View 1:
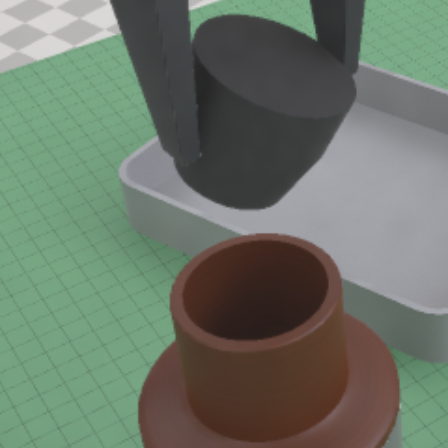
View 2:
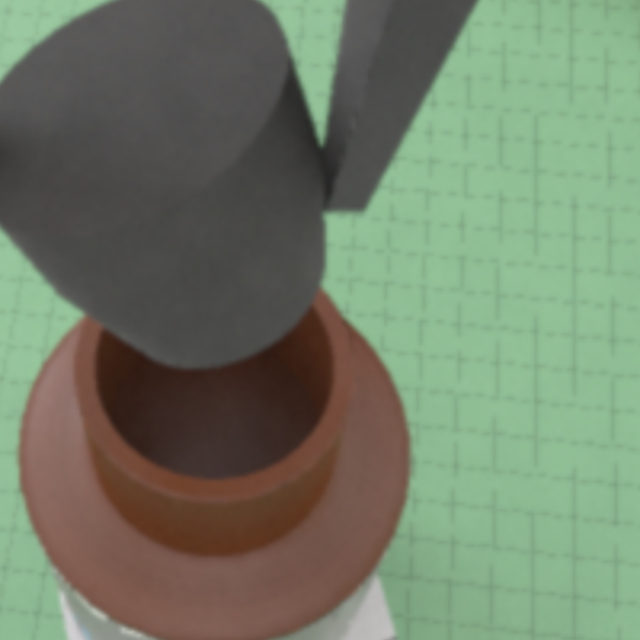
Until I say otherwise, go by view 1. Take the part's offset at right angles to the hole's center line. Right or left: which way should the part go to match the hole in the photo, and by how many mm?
Right, 2 mm
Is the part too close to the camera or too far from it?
Too far
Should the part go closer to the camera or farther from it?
Closer
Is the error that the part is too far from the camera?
Yes
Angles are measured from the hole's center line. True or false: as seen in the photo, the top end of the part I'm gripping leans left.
False
